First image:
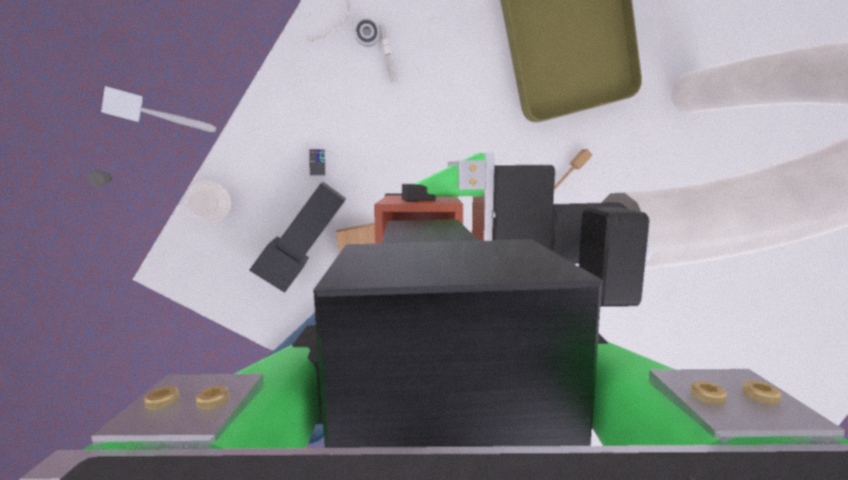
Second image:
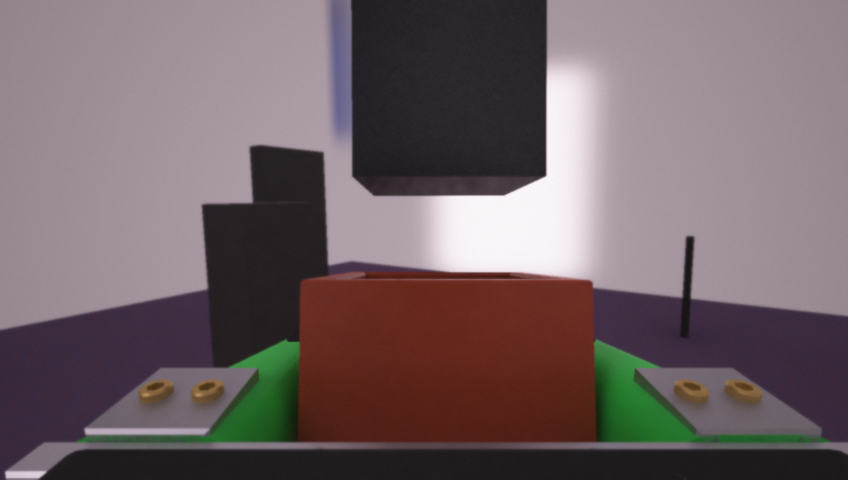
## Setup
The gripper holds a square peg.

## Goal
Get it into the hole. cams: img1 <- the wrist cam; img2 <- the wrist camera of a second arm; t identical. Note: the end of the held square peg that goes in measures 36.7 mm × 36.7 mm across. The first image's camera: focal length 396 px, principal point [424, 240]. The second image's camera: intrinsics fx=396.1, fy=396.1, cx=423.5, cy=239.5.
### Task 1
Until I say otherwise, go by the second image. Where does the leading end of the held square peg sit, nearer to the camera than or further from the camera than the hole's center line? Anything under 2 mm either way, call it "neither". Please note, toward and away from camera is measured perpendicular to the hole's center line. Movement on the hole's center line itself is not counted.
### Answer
Nearer
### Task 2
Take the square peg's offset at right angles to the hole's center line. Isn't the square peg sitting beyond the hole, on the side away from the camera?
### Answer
No
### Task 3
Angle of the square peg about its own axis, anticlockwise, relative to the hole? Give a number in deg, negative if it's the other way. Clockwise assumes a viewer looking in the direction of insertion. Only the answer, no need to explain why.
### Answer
+0.8
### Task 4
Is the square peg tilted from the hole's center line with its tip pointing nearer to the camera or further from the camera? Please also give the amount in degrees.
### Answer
Further, 3.6°
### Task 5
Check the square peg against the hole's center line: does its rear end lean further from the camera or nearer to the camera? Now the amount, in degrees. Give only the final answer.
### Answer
Nearer, 3.6°
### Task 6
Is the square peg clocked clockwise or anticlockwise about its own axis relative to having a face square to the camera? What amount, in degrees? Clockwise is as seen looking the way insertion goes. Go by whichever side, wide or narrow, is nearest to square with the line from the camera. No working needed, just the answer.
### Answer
Anticlockwise, 3.7°
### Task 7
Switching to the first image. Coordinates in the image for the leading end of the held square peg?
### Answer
[423, 254]
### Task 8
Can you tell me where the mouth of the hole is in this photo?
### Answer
[418, 248]
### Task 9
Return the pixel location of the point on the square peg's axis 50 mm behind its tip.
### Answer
[429, 281]
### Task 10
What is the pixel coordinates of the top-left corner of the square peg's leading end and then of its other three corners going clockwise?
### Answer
[387, 221], [458, 219], [458, 286], [390, 289]
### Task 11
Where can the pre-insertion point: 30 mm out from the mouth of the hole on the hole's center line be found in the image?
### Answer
[417, 260]
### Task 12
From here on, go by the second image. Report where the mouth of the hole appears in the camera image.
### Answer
[440, 274]
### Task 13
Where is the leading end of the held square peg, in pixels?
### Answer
[443, 188]
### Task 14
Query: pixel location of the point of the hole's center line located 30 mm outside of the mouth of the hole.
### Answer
[440, 151]
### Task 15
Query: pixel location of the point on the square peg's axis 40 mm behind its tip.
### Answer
[443, 16]
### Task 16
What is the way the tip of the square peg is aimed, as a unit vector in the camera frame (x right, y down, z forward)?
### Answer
[0.00, 1.00, 0.01]
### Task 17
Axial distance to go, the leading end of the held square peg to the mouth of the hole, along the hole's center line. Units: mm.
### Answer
20.3 mm
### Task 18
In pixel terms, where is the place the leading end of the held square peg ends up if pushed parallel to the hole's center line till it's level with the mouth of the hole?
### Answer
[443, 275]
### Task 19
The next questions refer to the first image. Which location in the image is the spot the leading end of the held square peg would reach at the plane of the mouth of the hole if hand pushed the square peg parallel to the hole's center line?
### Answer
[424, 246]
